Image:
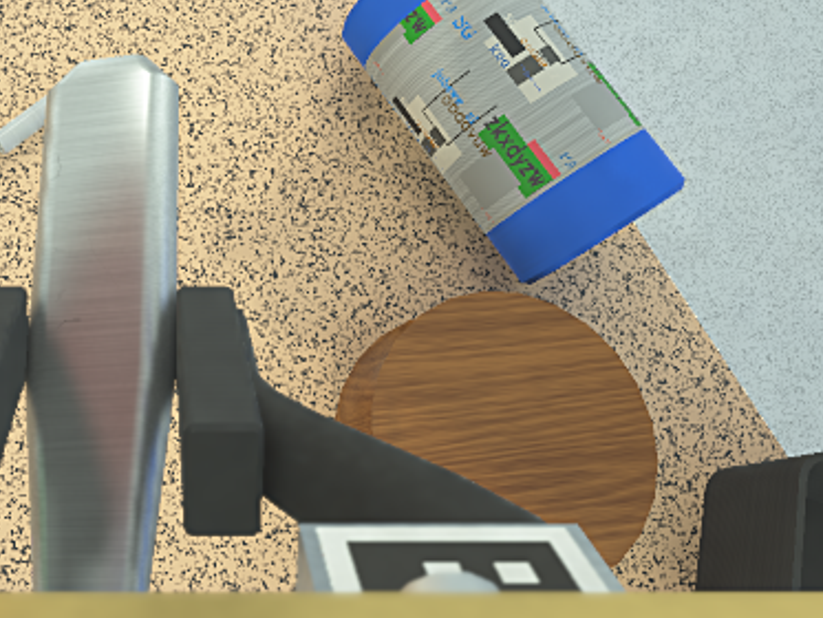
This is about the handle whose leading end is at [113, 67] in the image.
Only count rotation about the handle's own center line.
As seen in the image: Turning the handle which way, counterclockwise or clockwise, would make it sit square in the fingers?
clockwise
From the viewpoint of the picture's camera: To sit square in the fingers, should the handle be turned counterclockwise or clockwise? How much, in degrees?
14 degrees clockwise
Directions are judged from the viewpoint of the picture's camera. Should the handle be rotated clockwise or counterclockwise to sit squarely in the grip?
clockwise
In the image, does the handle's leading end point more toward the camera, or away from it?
away
